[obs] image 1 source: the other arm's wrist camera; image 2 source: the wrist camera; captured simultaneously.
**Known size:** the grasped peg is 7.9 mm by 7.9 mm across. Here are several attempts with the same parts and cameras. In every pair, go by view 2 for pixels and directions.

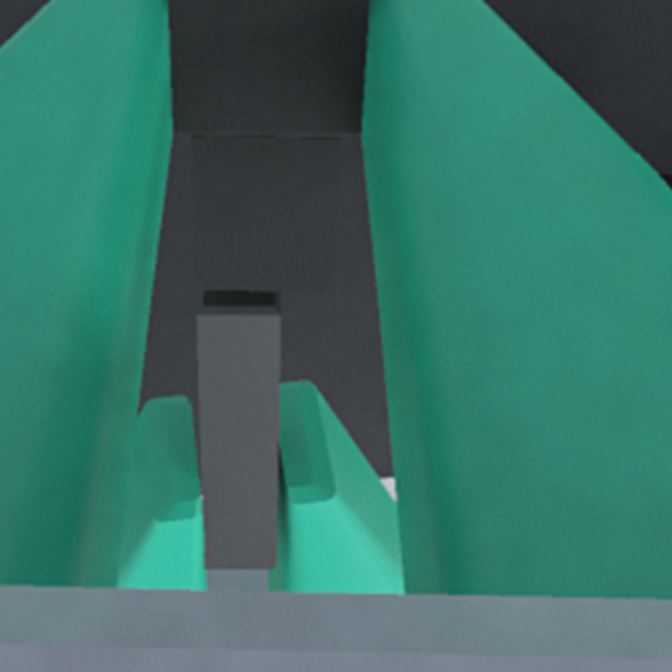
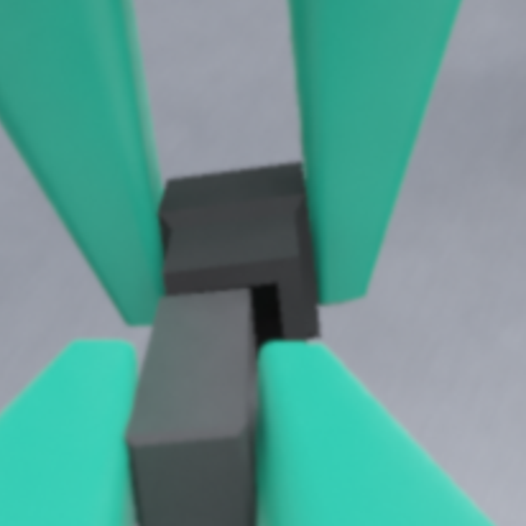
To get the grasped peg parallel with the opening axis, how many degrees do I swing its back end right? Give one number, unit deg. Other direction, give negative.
0

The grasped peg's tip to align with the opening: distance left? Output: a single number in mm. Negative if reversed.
-2.6

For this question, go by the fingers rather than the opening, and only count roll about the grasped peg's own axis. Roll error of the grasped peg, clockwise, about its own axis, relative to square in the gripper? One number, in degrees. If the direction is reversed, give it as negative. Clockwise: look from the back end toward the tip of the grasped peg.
-7

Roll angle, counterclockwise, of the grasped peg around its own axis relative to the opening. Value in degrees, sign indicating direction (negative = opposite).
-1

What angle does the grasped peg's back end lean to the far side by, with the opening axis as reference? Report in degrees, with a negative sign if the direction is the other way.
-2

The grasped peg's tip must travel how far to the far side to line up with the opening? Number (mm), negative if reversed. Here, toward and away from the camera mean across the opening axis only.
0.6

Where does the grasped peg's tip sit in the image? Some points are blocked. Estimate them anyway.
[209, 334]

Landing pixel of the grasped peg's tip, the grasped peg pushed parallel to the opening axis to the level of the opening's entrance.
[210, 322]

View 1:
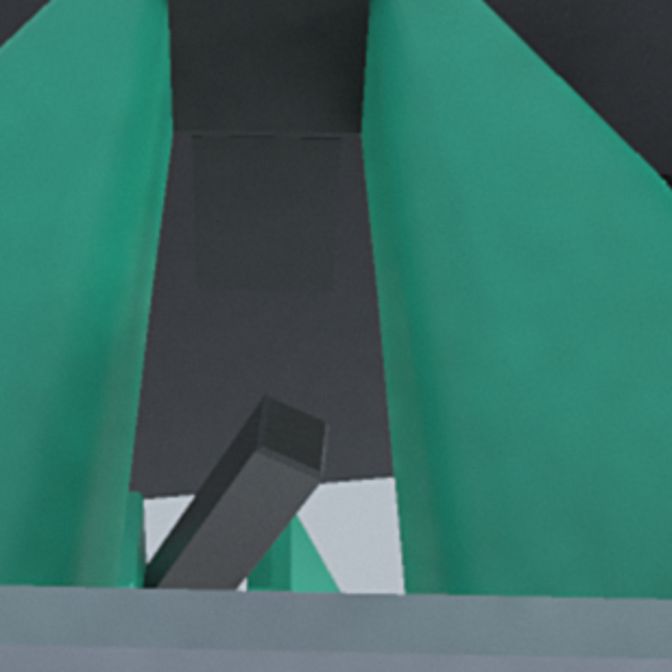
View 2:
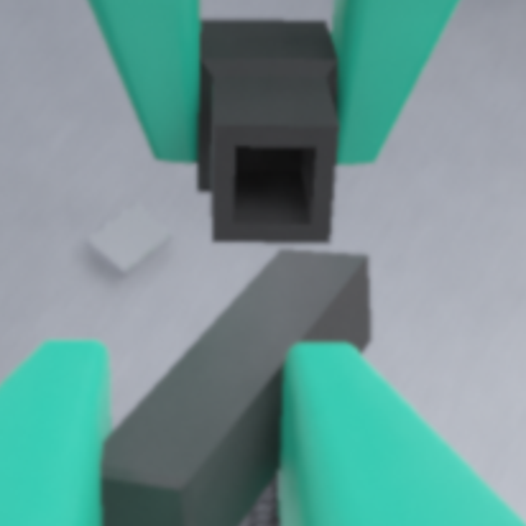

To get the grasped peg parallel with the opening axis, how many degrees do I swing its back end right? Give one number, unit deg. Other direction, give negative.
24

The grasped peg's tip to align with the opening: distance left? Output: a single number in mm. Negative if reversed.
3.4

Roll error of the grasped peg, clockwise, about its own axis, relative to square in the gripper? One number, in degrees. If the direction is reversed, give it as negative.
-8

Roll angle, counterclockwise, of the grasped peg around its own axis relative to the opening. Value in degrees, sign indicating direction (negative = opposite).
7

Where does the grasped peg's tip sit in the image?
[328, 291]

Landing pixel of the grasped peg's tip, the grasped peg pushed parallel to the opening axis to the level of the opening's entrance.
[308, 185]

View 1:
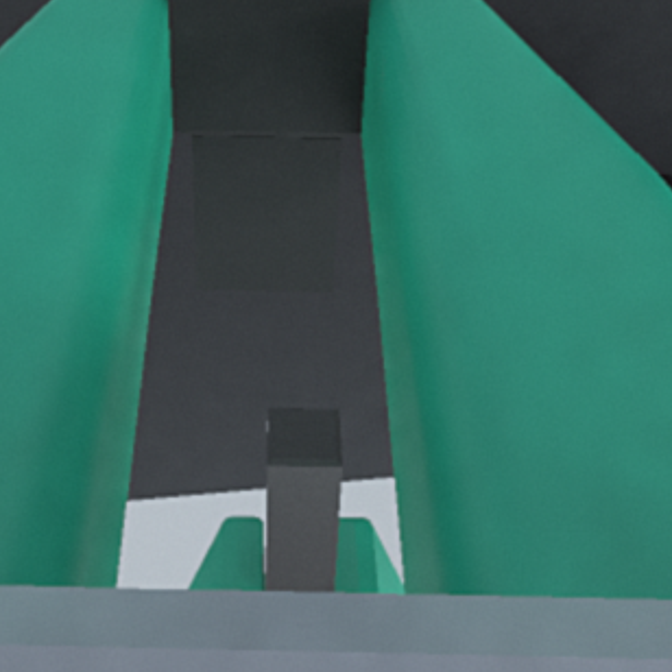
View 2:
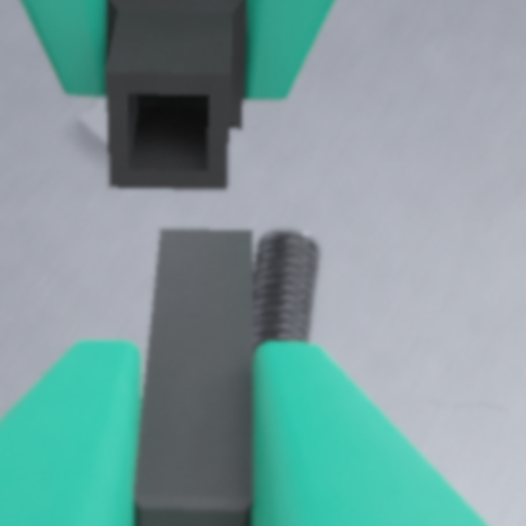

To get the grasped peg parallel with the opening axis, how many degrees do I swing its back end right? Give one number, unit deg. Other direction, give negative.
0

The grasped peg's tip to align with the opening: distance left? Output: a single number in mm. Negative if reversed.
4.5

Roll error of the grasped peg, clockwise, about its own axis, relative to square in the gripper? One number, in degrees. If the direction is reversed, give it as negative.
0

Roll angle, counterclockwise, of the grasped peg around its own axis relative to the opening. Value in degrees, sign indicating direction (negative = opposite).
0

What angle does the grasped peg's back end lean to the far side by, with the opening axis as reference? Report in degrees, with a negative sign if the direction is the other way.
0

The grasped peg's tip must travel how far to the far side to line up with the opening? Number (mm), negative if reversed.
-0.1

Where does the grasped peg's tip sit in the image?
[205, 266]

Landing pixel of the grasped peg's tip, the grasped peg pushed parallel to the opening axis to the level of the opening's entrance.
[212, 137]

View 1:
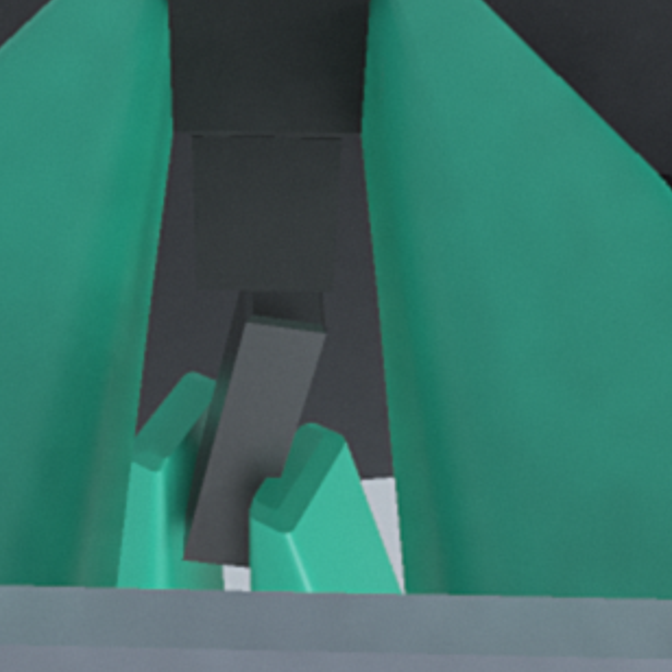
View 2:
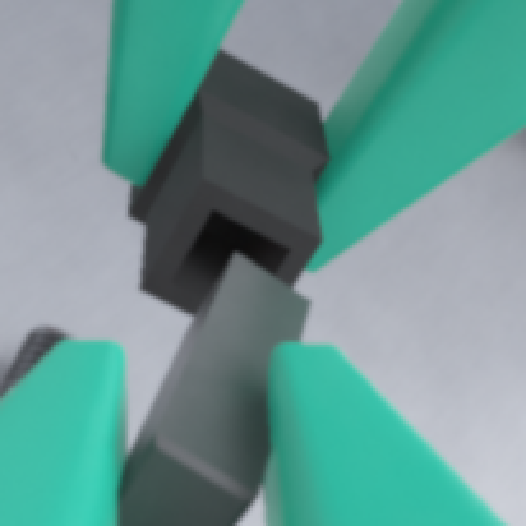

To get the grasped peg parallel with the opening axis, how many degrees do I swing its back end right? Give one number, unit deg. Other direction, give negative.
9

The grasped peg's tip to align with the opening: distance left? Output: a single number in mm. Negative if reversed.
1.7

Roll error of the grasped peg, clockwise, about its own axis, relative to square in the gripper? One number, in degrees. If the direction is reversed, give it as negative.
30

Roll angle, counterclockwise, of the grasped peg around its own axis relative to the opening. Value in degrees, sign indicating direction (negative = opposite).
-2

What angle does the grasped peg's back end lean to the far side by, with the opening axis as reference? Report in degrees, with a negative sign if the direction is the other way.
-7

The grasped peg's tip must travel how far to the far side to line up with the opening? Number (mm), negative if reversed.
-1.3

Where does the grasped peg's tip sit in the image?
[250, 310]

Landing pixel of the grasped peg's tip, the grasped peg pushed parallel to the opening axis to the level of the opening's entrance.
[248, 278]

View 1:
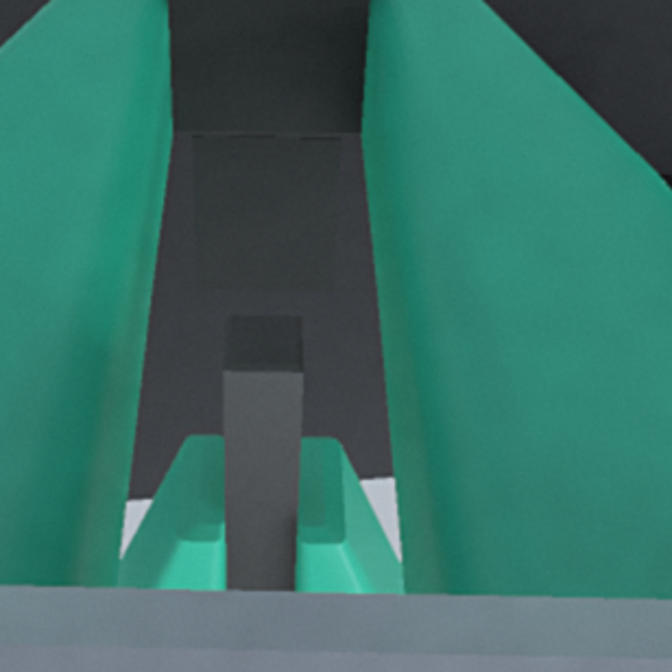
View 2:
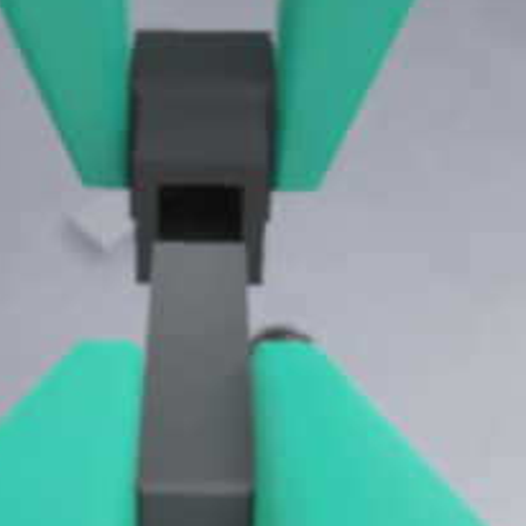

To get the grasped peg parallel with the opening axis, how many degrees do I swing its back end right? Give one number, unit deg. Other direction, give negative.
0

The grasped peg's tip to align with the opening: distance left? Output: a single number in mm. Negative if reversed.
0.0

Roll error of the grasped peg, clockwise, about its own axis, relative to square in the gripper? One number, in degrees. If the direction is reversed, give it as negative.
0

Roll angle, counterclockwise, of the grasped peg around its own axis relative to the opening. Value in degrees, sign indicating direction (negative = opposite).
0

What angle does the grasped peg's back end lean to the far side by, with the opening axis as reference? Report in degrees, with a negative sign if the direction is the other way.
0

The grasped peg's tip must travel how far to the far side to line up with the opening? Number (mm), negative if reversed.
0.0

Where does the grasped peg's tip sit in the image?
[198, 282]

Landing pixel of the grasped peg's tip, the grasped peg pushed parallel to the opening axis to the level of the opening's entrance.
[199, 225]
